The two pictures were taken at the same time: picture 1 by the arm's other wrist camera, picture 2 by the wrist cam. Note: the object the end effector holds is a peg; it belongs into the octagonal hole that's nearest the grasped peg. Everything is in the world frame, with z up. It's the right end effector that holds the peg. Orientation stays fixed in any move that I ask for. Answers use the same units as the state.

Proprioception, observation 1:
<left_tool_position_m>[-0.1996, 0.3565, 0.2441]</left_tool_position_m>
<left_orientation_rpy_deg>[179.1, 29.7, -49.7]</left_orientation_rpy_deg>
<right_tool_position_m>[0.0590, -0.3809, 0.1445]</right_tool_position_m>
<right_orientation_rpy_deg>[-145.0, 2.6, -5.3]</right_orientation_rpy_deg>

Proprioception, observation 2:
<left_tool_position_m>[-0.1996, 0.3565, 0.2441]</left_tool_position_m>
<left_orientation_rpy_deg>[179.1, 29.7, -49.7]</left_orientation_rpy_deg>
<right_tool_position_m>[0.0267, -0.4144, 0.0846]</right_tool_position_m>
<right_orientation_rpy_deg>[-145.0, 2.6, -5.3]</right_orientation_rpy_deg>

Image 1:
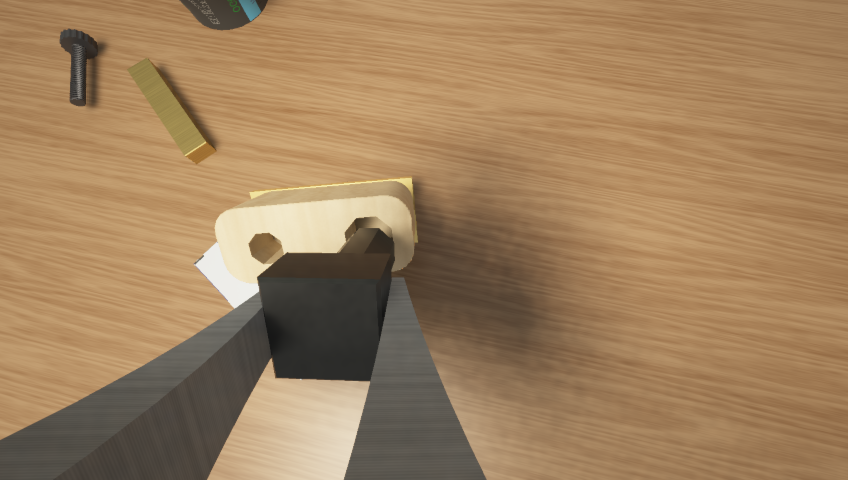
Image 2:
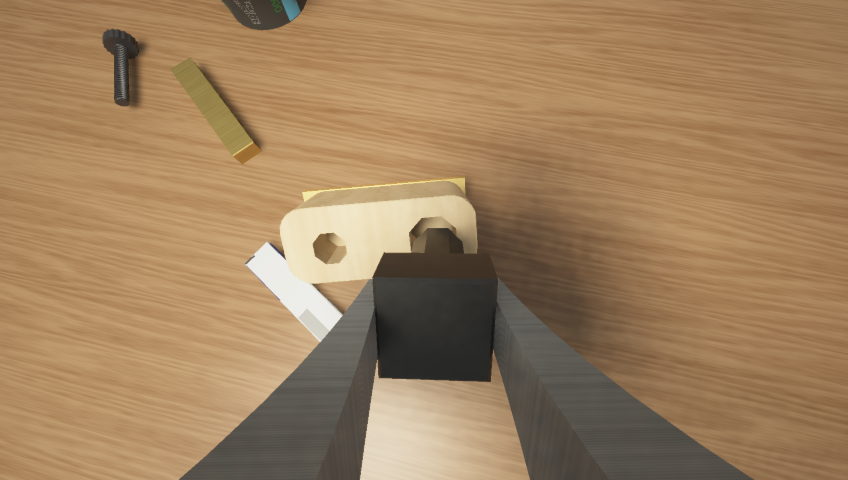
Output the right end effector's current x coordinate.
0.0267 m

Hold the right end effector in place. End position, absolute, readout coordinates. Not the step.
[0.0267, -0.4144, 0.0846]
